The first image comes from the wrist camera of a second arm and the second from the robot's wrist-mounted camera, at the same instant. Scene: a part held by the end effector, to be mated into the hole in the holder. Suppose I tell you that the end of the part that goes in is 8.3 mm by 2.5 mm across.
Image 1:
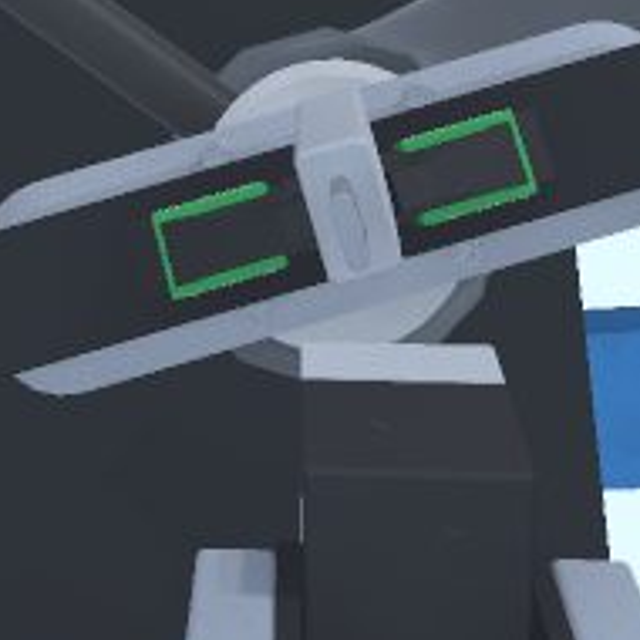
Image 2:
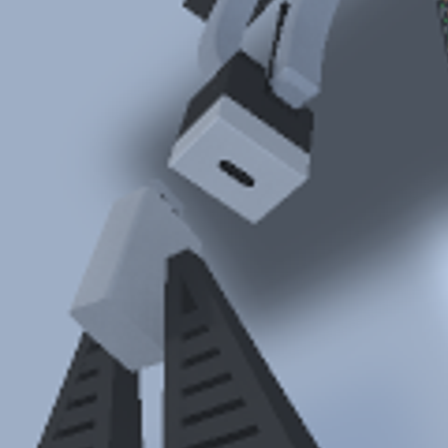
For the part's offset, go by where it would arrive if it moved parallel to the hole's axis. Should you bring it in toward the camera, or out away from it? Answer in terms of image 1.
Out away from it
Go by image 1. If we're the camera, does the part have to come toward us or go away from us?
away from us
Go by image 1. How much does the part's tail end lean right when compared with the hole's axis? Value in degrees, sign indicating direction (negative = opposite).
0
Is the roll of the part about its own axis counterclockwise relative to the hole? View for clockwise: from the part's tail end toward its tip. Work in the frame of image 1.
no
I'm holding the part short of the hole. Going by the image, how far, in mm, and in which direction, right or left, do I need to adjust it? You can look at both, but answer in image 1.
1 mm, right
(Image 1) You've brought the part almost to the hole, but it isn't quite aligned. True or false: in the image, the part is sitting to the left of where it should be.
True
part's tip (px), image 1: (350, 232)
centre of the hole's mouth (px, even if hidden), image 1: (395, 469)
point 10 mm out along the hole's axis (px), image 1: (388, 419)
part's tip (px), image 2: (167, 195)
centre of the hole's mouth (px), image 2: (236, 173)
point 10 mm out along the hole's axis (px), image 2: (229, 206)
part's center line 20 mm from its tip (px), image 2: (139, 277)
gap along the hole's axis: 21 mm
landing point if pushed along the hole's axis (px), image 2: (190, 124)
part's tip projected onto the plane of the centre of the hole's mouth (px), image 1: (358, 309)
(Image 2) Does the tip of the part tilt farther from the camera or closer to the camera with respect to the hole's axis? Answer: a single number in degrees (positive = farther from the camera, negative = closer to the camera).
0
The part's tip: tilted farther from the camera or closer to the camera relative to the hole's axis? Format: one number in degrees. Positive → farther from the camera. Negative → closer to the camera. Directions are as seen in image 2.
0
